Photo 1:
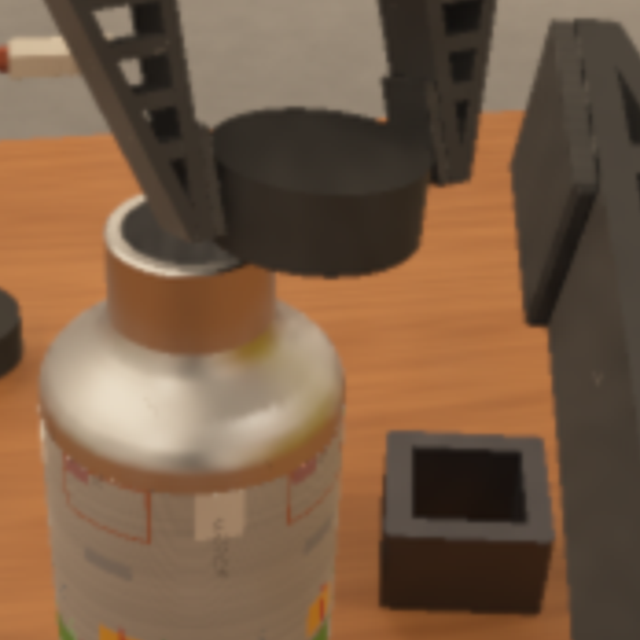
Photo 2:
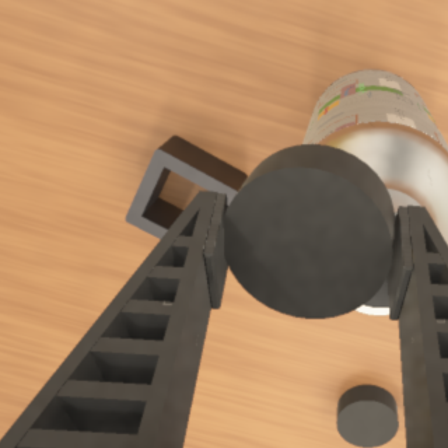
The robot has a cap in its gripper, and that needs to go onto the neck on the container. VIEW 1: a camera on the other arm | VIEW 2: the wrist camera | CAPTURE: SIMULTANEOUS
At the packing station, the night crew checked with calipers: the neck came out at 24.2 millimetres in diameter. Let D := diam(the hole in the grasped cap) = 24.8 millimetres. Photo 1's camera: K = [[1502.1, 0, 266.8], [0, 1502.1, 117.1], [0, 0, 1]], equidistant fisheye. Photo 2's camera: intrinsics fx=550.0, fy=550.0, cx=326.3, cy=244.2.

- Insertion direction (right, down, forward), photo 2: [0.05, -0.43, 0.90]
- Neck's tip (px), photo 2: [380, 266]
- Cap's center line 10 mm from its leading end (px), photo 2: [307, 244]
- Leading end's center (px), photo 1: [311, 228]

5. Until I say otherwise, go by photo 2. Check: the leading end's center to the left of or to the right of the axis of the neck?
Left

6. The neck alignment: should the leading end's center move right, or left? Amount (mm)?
12.9 mm right
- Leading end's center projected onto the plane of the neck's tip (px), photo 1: [311, 247]
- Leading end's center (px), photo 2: [316, 218]

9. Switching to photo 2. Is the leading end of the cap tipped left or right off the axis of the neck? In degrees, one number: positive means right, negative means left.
+5
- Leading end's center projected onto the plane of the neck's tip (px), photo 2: [317, 212]

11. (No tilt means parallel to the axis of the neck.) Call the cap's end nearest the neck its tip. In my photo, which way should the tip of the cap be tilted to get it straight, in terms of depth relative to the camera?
Away from the camera

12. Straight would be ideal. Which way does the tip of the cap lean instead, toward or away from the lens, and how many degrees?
Toward the lens, 3°
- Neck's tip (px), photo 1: [190, 226]
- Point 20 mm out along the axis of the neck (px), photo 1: [190, 97]

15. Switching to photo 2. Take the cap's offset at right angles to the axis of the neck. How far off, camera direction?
11.5 mm too close to the camera.

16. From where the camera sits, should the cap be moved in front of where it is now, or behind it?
behind
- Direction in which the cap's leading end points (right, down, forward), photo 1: [-0.08, 0.93, 0.36]

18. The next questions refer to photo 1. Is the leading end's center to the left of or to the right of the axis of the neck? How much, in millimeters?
16.5 mm right

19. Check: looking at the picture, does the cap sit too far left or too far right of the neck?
Too far right
